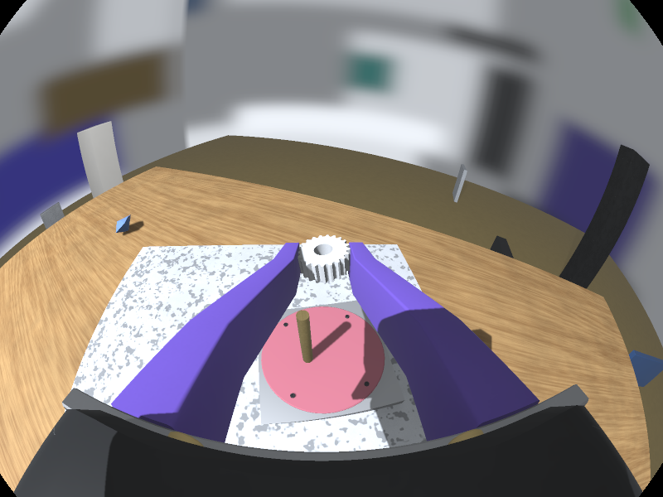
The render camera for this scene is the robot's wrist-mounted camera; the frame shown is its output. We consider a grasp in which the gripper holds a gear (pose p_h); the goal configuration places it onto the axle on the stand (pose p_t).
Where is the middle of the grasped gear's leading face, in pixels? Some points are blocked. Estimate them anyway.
(325, 265)

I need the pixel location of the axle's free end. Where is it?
(302, 315)

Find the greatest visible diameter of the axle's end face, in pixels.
13 px

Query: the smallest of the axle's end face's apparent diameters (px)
10 px

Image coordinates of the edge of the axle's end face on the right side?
(309, 314)

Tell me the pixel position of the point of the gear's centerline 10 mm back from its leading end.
(323, 250)

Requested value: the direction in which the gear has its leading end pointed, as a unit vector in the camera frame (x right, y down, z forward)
[0.10, 0.80, 0.60]

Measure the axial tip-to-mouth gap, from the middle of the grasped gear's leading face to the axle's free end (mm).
42.5 mm

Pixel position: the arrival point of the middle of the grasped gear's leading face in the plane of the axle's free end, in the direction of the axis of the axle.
(325, 313)

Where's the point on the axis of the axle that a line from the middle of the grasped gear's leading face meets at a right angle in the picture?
(297, 267)

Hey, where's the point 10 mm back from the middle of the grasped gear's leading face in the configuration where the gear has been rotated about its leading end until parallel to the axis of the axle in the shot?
(325, 251)

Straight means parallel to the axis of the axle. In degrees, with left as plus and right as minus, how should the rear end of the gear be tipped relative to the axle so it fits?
-6°

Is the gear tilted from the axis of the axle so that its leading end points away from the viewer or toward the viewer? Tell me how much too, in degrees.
toward, 2°

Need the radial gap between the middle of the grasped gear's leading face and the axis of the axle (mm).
15.1 mm
